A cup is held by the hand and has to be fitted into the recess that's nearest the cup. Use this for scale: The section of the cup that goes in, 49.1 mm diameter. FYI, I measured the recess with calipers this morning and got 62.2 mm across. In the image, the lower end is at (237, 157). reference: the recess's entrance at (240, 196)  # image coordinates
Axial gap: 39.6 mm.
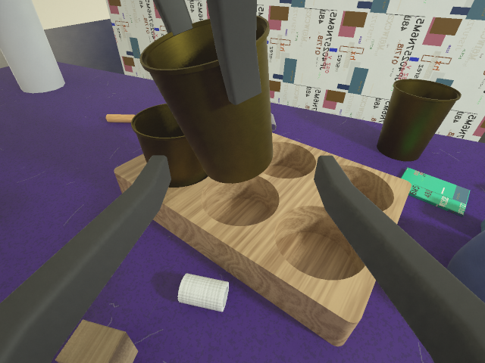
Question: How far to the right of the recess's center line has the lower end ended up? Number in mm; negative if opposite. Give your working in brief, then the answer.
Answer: Lower end at (237, 157), recess at (240, 196)
Gap along the axis ≈ 39.6 mm
Pushed straight in, it lands at (237, 199)
Its miss has a component of 2.8 px to the left
Scale that way ≈ 1.27 px/mm
Offset = 2.8 / 1.27 = 2.2 mm
Answer: -2.2
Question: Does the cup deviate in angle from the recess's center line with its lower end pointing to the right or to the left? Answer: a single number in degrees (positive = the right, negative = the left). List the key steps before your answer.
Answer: Lower end at (237, 157)
50 mm back along its center line: (218, 90)
If it were straight, that would be at (238, 83)
The difference has a component of 19.5 px to the left
At about 1.78 px/mm, that's 19.5 / 1.78 = 11.0 mm
Its rear end leans asin(11.0 / 50) = 13° that way, so its lower end points to the right
Answer: +13
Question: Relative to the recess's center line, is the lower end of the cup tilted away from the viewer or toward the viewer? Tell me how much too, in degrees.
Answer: away, 8°
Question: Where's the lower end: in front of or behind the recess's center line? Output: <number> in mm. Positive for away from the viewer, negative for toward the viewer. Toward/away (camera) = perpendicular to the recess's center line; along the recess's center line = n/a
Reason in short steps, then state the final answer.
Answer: Lower end at (237, 157), recess at (240, 196)
Gap along the axis ≈ 39.6 mm
Pushed straight in, it lands at (237, 199)
Its miss has a component of 2.8 px toward the viewer
Scale that way ≈ 0.86 px/mm
Offset = 2.8 / 0.86 = 3.3 mm
Answer: -3.3
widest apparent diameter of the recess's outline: 78 px
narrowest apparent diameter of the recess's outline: 53 px
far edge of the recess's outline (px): (240, 172)
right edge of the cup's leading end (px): (273, 151)
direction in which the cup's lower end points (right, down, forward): [0.20, 0.67, 0.71]
